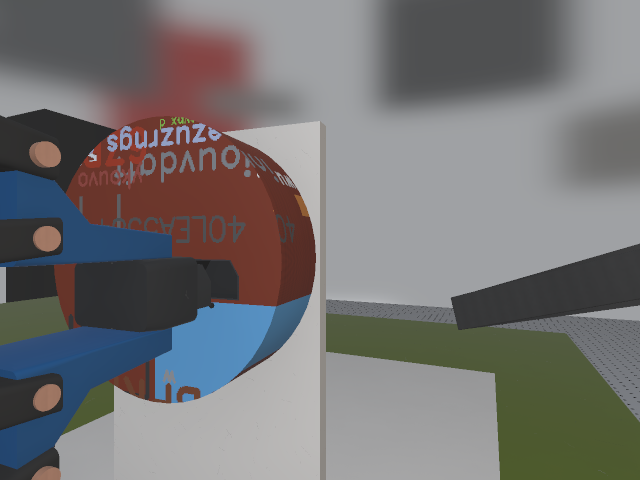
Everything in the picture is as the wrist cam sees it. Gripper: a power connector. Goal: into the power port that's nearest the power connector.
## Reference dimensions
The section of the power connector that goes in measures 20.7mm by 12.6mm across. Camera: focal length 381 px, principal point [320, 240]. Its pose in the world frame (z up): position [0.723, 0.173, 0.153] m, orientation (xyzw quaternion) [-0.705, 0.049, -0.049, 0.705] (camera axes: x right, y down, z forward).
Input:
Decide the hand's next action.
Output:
It's lined up and straight, so slide it straight in.
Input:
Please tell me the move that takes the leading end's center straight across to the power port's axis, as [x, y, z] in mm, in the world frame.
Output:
[-0.2, 0.1, 0.1]
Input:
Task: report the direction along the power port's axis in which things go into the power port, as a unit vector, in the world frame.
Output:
[0.47, 0.88, 0.00]
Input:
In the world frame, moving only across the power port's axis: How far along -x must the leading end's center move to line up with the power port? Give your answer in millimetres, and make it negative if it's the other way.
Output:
0.2
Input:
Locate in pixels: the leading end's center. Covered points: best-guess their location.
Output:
[183, 283]
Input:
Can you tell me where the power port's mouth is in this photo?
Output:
[211, 279]
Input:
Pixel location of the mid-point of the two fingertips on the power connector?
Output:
[139, 290]
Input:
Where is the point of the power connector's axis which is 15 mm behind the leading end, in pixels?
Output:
[147, 289]
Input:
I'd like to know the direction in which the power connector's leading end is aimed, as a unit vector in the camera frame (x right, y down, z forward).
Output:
[0.34, 0.00, 0.94]
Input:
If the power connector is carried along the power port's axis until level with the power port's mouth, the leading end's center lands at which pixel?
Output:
[212, 279]
